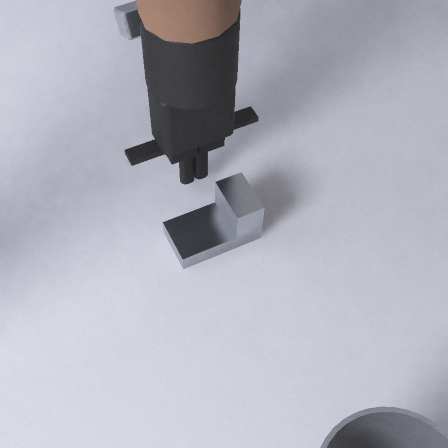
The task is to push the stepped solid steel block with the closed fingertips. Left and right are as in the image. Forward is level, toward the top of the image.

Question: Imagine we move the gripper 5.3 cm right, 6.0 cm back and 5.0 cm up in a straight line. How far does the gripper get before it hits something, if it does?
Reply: About 3.9 cm
